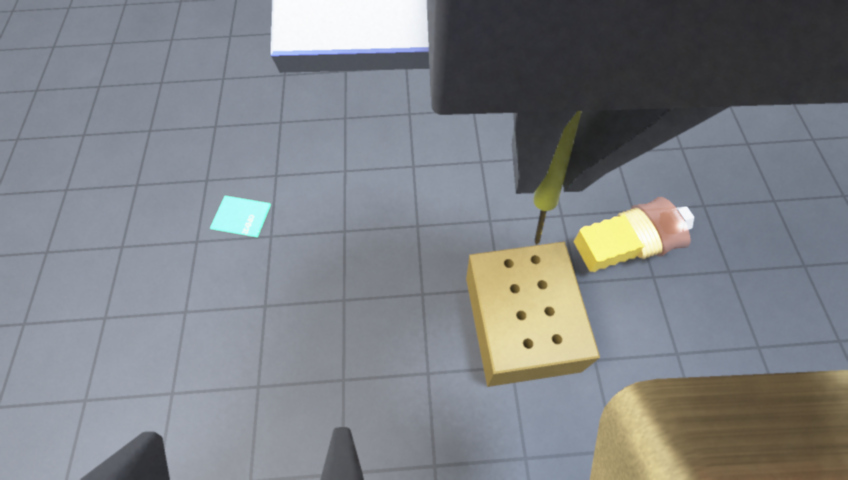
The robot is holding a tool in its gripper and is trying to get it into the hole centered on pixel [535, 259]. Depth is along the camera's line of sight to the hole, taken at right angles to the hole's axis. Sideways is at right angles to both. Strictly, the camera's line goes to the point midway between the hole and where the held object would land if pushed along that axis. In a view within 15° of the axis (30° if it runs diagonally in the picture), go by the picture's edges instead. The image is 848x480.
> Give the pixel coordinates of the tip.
x=536, y=244
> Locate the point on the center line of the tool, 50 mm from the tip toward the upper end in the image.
x=551, y=172
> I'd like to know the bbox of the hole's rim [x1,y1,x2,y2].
[530, 255, 540, 264]
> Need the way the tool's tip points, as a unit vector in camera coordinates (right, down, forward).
[0.09, 0.46, 0.89]
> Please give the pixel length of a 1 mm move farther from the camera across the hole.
2.0
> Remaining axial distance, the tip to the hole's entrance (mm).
25.6 mm
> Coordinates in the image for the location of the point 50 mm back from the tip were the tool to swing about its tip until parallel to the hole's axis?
x=565, y=173
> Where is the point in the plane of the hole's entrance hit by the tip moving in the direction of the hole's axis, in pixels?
x=526, y=270
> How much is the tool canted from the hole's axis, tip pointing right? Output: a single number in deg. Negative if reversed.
+5
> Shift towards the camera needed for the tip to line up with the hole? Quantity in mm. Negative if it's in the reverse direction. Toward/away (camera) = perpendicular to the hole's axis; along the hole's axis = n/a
-6.8
